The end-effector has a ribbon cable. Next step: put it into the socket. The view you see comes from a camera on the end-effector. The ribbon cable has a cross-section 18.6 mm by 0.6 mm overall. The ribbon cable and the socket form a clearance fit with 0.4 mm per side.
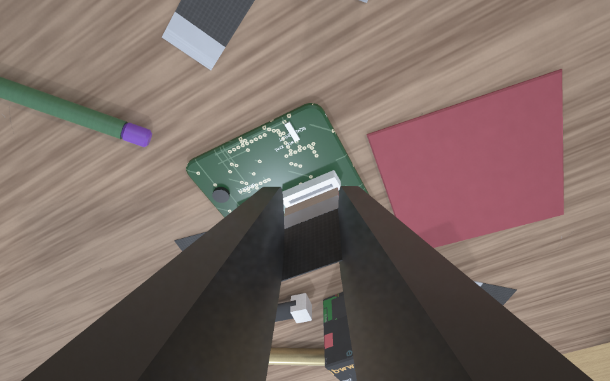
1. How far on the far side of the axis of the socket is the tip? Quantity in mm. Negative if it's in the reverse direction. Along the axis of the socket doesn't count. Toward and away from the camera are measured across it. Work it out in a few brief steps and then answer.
Tip at [311, 198], socket at [310, 194]
Gap along the axis ≈ 29.0 mm
Pushed straight in, it lands at [310, 151]
Its miss has a component of 43.3 px toward the camera
Scale that way ≈ 2.11 px/mm
Offset = 43.3 / 2.11 = 20.5 mm
=> -20.5
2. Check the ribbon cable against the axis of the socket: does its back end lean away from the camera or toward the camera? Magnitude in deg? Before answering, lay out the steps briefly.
Tip at [311, 198]
20 mm back along its center line: [311, 243]
If it were straight, that would be at [311, 243]
The difference has a component of 0.0 px toward the camera
At about 2.61 px/mm, that's 0.0 / 2.61 = 0.0 mm
Its back end leans asin(0.0 / 20) = 0° that way
=> 0 degrees
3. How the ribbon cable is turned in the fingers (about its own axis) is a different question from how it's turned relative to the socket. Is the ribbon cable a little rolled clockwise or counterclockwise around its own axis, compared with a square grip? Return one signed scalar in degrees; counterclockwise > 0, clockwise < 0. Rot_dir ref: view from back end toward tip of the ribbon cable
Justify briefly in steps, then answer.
Across its tip, its midline runs from [285, 208] to [337, 188]
Square in the fingers, that would run from [282, 198] to [340, 198]
So it's rolled about 27° counterclockwise
=> 27
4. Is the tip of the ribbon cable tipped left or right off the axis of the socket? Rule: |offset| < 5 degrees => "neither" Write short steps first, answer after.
Tip at [311, 198]
20 mm back along its center line: [311, 243]
If it were straight, that would be at [311, 243]
The difference has a component of 0.1 px right
At about 3.63 px/mm, that's 0.1 / 3.63 = 0.0 mm
Its back end leans asin(0.0 / 20) = 0° that way
=> neither
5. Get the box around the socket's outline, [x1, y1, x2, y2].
[288, 184, 333, 204]
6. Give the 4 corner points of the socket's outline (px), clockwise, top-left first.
[288, 201], [331, 184], [333, 186], [290, 204]
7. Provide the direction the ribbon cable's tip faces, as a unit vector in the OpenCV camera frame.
[0.01, -0.60, 0.80]
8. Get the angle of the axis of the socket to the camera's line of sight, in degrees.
37 degrees
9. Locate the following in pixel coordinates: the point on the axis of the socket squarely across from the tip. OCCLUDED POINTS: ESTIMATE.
[310, 245]
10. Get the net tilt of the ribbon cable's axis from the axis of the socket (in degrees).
0 degrees
